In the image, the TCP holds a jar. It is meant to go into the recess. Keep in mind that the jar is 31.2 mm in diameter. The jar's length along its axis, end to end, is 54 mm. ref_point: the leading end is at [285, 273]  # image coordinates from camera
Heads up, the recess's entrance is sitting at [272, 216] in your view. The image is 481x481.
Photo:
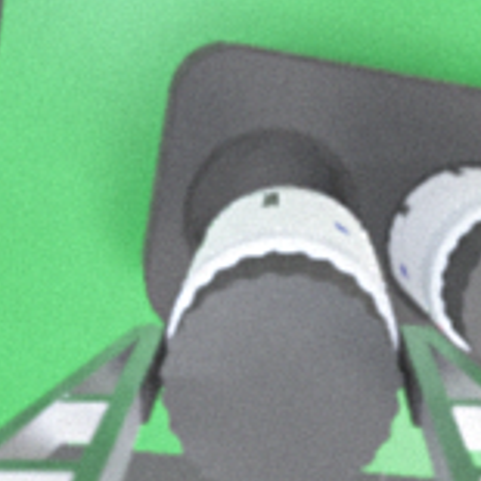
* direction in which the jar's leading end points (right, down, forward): [0.02, -0.22, 0.98]
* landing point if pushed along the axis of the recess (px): [261, 233]
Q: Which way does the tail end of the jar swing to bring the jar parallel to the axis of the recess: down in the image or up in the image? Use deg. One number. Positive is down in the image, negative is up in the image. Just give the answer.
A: 2
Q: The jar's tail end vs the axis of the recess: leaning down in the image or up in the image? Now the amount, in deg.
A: up, 2°
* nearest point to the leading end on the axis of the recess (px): [298, 254]
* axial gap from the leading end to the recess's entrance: 27.5 mm
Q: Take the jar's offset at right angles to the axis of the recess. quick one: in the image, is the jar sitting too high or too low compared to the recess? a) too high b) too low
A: b
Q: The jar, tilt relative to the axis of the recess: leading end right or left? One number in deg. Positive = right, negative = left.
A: 11
